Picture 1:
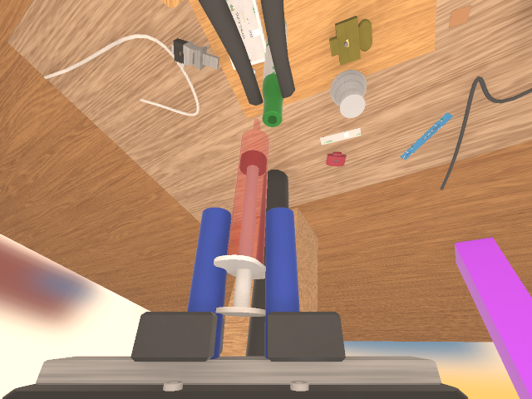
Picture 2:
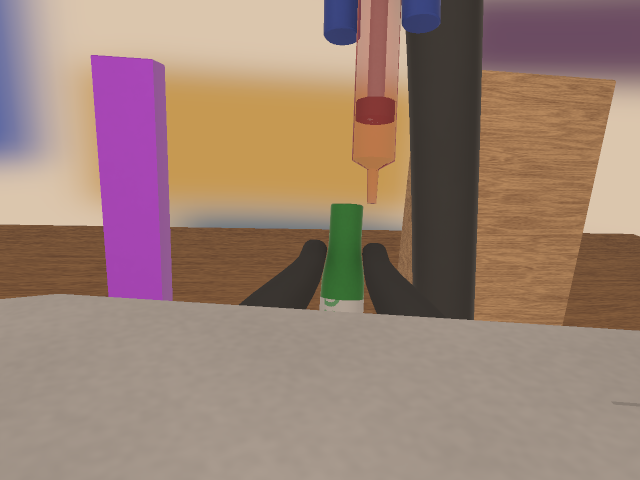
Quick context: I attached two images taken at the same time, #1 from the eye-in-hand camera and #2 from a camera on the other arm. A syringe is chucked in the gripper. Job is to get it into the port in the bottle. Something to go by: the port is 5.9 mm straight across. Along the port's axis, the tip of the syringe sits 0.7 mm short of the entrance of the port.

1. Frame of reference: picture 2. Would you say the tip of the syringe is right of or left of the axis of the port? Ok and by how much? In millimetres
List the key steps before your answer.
Tip at (371,203), port at (347,204)
Gap along the axis ≈ 0.7 mm
Pushed straight in, it lands at (371,205)
Its miss has a component of 24.5 px right
Scale that way ≈ 2.97 px/mm
Offset = 24.5 / 2.97 = 8.2 mm
So: right, 8.2 mm

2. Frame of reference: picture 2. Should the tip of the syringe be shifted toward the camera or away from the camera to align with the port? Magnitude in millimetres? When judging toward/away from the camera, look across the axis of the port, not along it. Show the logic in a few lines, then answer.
Picture 2: tip at (371,203), port at (347,204)
Picture 1: tip at (257,120), port at (272,119)
Let g be the gap along the axis, d the offset away from picture 2's camera, and s the offset to the right in picture 2
s ≈ 8.2 mm
In picture 2 it looks 0.8 mm out along the axis: 1.0 g - 0.08 d = 0.8
In picture 1 it looks 1.0 mm out along the axis: 0.65 g + 0.72 d + 0.24 s = 1.0
Solving: g = 0.6 mm, d = -1.9 mm
So: away, 1.9 mm
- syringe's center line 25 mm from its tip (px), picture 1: (254,154)
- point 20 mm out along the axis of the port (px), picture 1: (270,146)
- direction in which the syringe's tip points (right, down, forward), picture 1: [0.03, -0.86, 0.51]
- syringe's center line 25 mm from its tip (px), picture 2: (374,128)
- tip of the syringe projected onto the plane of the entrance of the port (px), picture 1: (257,120)
